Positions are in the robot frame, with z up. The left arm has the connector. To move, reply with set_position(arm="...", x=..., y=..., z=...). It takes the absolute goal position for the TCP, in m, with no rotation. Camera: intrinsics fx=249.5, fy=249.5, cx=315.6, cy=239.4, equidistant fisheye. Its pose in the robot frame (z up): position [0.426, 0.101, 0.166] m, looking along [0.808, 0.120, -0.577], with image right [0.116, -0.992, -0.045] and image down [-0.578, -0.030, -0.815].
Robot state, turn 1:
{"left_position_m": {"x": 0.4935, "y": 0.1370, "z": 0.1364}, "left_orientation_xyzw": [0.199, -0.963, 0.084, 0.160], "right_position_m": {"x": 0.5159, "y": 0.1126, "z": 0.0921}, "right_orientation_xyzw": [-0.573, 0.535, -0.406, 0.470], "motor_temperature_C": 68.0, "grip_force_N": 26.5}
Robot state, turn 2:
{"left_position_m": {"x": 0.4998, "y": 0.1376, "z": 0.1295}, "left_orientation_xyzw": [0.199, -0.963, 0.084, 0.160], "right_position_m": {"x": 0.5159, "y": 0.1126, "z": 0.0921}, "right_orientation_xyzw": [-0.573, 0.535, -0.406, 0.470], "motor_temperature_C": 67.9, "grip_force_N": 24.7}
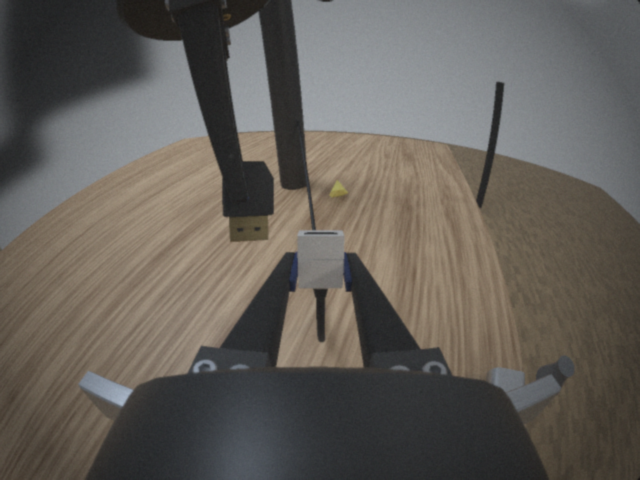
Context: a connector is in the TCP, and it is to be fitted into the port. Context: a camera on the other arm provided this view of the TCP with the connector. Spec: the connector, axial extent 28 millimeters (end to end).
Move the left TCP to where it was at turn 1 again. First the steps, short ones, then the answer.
Now at {"x": 0.4998, "y": 0.1376, "z": 0.1295}
Move by {"x": -0.0063, "y": -0.0006, "z": 0.0069}
x: 0.4998 - 0.0063 = 0.4935
y: 0.1376 - 0.0006 = 0.1370
z: 0.1295 + 0.0069 = 0.1364
=> set_position(arm="left", x=0.4935, y=0.1370, z=0.1364)
